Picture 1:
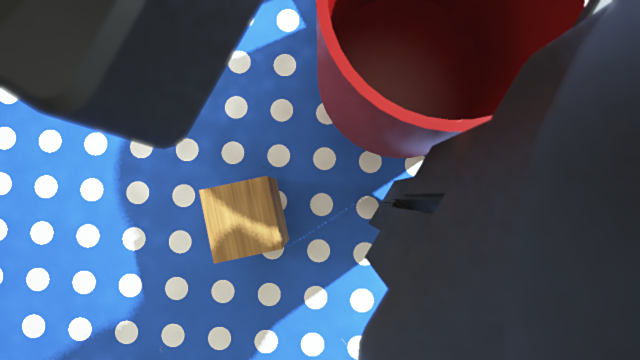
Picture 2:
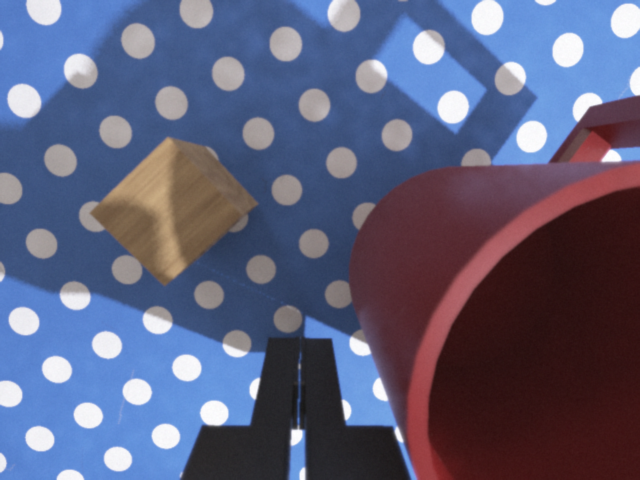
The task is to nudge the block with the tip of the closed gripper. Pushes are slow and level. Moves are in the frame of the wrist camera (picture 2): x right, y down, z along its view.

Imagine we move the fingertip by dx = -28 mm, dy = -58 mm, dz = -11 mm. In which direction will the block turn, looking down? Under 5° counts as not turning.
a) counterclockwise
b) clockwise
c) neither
a

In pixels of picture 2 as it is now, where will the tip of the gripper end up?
(219, 203)

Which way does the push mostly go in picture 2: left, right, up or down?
up

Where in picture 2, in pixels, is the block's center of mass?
(187, 207)

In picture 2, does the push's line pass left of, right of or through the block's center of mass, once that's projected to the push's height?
Right of it
